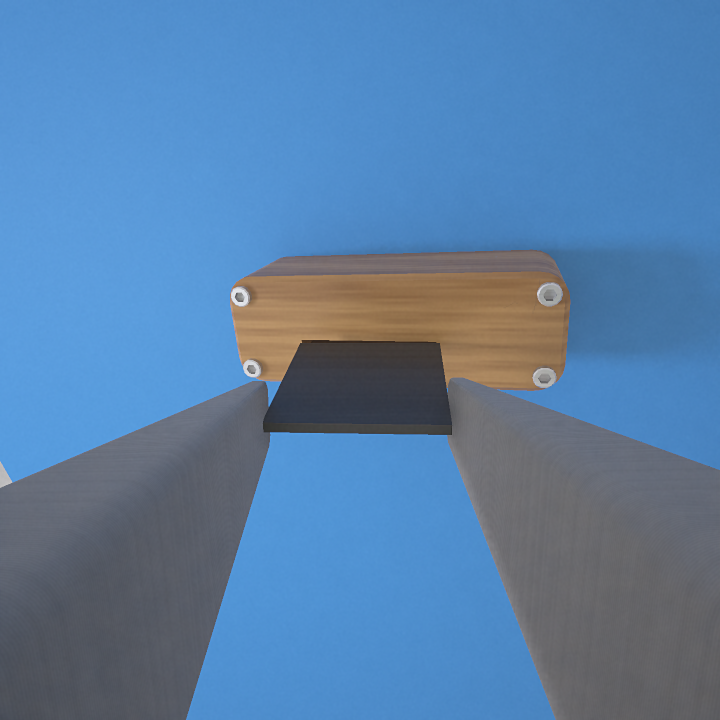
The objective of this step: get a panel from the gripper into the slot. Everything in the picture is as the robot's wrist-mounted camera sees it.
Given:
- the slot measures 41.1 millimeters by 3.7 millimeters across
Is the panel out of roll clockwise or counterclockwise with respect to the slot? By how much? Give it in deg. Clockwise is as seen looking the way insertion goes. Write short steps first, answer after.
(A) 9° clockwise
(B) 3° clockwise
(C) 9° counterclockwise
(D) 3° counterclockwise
Across its leading end, its midline runs from (300, 346) to (439, 346)
Matched to the slot, that would run from (301, 349) to (439, 343)
So it's rolled about 3° clockwise
Final answer: B
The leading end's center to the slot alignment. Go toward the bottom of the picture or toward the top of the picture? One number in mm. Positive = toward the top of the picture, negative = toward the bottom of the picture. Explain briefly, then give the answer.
Leading end at (369, 346), slot at (367, 346)
Gap along the axis ≈ 4.9 mm
Pushed straight in, it lands at (373, 340)
Its miss has a component of 6.6 px toward the top of the picture
Scale that way ≈ 3.16 px/mm
Offset = 6.6 / 3.16 = 2.1 mm
Final answer: -2.1
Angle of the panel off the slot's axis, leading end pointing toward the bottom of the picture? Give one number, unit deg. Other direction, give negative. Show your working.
Leading end at (369, 346)
30 mm back along its center line: (361, 396)
If it were straight, that would be at (340, 391)
The difference has a component of 3.0 px toward the bottom of the picture
At about 3.83 px/mm, that's 3.0 / 3.83 = 0.8 mm
Its rear end leans asin(0.8 / 30) = 2° that way, so its leading end points toward the top of the picture
Final answer: -2
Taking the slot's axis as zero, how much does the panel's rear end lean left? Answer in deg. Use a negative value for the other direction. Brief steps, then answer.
Leading end at (369, 346)
30 mm back along its center line: (361, 396)
If it were straight, that would be at (340, 391)
The difference has a component of 19.9 px right
At about 4.16 px/mm, that's 19.9 / 4.16 = 4.8 mm
Its rear end leans asin(4.8 / 30) = 9° that way, so its leading end points left
Final answer: -9
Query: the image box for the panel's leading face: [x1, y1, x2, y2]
[300, 342, 439, 350]
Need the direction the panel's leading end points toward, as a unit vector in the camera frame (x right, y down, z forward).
[0.08, -0.41, 0.91]
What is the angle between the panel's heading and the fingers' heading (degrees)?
13
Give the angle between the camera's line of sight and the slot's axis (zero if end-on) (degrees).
25
